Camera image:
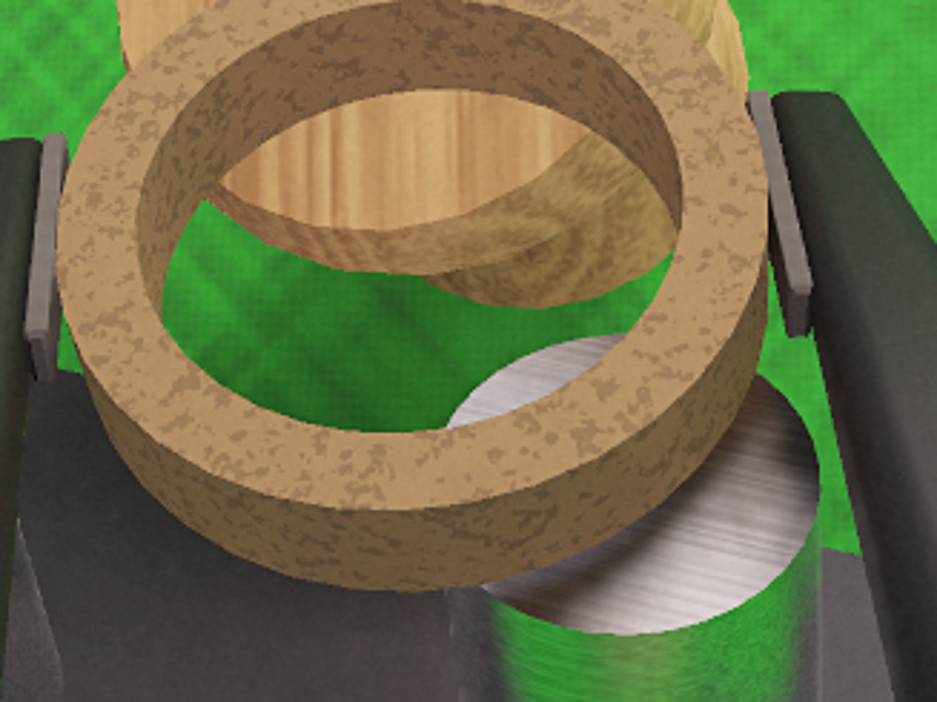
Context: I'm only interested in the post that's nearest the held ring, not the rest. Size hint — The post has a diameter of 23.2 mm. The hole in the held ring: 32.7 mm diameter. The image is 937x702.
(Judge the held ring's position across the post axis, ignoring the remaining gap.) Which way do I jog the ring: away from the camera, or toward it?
toward
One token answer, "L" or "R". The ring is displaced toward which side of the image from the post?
L
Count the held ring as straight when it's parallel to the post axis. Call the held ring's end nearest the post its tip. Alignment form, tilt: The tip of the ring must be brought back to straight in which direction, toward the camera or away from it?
The tip must be brought back 8° toward the camera.
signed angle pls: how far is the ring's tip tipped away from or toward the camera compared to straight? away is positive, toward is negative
+8°
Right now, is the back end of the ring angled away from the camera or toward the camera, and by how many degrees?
Toward the camera, 8 degrees
